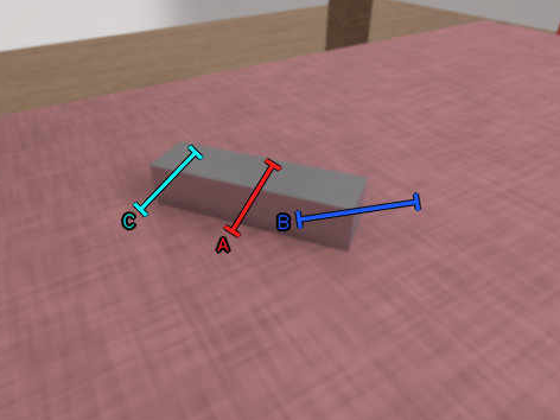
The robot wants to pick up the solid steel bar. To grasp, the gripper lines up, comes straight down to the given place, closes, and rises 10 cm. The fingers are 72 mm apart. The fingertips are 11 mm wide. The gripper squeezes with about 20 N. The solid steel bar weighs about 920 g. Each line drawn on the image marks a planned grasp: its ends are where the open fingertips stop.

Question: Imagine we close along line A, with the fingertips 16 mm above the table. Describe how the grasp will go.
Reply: It's held firmly, and lifts cleanly.
